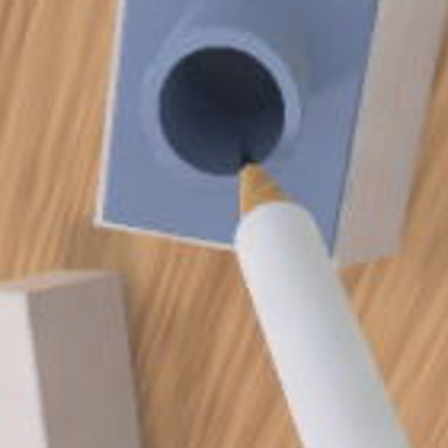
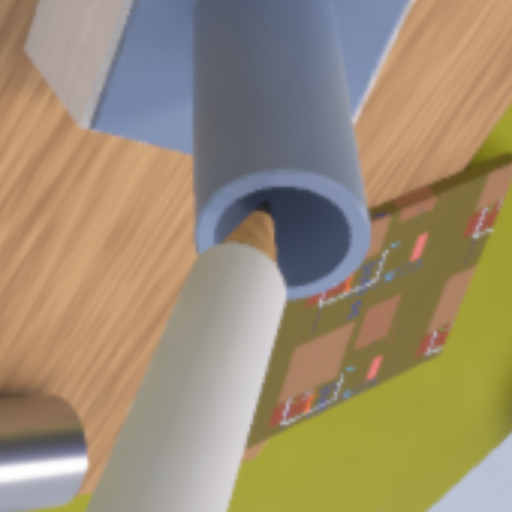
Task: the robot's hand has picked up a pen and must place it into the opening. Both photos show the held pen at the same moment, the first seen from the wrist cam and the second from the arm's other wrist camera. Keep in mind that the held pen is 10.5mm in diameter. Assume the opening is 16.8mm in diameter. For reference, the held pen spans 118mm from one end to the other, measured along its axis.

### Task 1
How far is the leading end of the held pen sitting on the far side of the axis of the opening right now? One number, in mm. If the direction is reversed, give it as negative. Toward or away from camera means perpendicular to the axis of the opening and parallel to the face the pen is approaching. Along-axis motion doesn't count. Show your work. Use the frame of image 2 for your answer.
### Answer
Image 2: leading end at [266, 204], opening at [282, 238]
Image 1: leading end at [244, 155], opening at [221, 112]
Let g be the gap along the axis, d the offset away from image 2's camera, and s the offset to the right in image 2
s ≈ -1.6 mm
In image 2 it looks -4.1 mm out along the axis: 0.69 g + 0.72 d = -4.1
In image 1 it looks 3.9 mm out along the axis: 0.21 g - 0.8 d + 0.57 s = 3.9
Solving: g = 0.3 mm, d = -5.9 mm
So: -5.9
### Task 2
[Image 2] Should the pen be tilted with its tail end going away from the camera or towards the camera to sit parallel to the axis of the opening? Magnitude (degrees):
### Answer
away, 19°
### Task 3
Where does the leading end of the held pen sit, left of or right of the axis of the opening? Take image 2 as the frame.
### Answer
left
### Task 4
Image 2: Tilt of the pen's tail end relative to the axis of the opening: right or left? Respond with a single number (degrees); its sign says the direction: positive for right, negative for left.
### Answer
-10
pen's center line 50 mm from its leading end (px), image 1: [329, 377]
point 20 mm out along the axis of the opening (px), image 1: [208, 146]
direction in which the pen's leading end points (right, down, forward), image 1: [-0.26, -0.68, 0.69]
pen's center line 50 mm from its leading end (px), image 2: [179, 448]
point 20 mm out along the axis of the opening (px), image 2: [293, 368]
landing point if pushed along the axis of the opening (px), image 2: [266, 202]
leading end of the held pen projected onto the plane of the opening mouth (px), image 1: [244, 154]
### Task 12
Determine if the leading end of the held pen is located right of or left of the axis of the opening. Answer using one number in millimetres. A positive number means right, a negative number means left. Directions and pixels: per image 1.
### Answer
2.7
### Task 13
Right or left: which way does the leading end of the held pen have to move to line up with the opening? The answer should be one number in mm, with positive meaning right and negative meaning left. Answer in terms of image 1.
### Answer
-2.7
